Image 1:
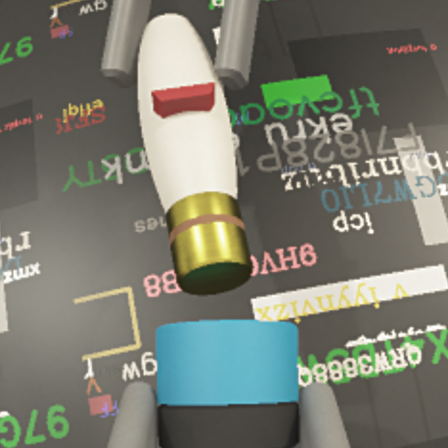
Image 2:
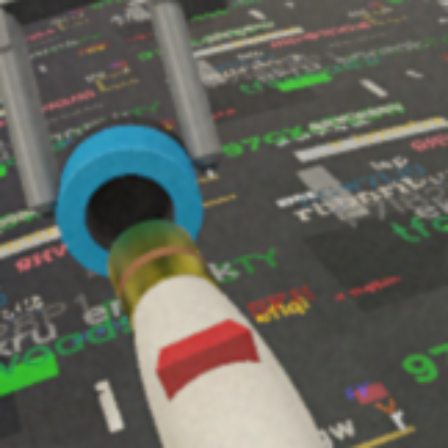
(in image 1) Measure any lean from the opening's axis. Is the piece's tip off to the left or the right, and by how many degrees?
The right, 9°
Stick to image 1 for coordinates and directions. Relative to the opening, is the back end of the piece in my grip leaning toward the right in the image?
No
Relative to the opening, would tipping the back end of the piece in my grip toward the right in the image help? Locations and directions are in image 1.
Yes
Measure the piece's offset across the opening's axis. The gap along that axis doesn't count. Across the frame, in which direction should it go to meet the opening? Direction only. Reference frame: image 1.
right
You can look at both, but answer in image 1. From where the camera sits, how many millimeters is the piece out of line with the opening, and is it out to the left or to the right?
2.1 mm, to the left
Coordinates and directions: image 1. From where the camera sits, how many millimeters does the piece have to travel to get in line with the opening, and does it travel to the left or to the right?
2.1 mm, to the right
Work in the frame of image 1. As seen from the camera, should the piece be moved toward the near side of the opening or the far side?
near
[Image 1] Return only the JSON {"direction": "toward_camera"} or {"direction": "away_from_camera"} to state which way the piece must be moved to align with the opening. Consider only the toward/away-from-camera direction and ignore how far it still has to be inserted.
{"direction": "toward_camera"}
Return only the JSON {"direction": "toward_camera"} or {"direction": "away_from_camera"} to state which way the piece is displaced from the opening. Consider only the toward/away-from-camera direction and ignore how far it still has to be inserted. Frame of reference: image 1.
{"direction": "away_from_camera"}
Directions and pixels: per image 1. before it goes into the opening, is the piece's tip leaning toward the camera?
yes
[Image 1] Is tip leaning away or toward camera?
toward
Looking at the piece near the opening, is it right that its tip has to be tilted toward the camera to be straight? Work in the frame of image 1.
No
